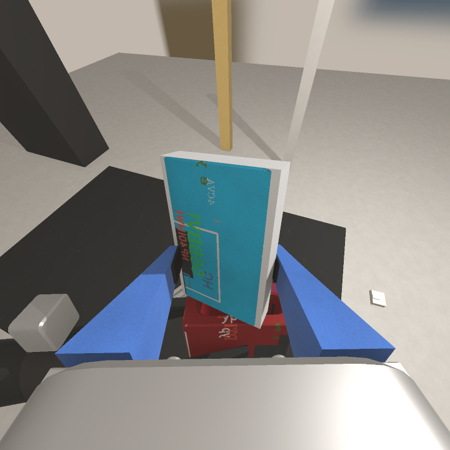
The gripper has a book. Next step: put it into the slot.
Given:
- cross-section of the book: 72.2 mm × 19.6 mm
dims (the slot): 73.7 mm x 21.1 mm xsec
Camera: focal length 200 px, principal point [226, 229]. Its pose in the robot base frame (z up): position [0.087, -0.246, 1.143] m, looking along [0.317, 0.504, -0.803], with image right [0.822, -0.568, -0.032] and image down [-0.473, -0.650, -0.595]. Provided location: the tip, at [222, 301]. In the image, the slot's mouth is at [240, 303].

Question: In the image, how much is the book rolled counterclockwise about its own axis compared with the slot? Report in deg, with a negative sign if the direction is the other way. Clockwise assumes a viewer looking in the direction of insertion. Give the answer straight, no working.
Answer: -29
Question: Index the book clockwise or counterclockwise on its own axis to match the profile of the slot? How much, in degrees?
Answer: Counterclockwise, 29°
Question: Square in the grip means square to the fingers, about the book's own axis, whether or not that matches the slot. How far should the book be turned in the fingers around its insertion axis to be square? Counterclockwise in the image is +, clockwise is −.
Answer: 29°
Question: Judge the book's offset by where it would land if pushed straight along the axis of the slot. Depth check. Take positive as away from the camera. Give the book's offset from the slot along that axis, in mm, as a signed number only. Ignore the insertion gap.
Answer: -4.1
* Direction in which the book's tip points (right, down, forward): [0.01, 0.86, 0.51]
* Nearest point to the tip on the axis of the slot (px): [241, 297]
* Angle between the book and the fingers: 90°
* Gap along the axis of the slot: 6.9 mm
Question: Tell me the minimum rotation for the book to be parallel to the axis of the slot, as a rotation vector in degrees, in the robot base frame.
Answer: [0, 0, 0]
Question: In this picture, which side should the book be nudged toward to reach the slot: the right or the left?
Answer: It should be nudged toward the right.
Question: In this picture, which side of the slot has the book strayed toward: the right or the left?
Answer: It has strayed toward the left.
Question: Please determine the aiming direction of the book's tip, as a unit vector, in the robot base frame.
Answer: [-0.24, -0.30, -0.92]
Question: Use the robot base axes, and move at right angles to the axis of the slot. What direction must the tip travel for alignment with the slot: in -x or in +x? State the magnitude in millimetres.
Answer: +x, 14.8 mm
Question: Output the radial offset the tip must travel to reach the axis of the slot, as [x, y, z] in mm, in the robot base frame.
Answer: [14.8, -6.1, -1.8]
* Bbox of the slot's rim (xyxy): [198, 293, 283, 314]
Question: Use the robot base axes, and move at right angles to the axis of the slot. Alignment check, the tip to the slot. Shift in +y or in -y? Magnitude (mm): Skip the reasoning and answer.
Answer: -y, 6.1 mm
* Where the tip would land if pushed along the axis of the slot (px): [222, 306]
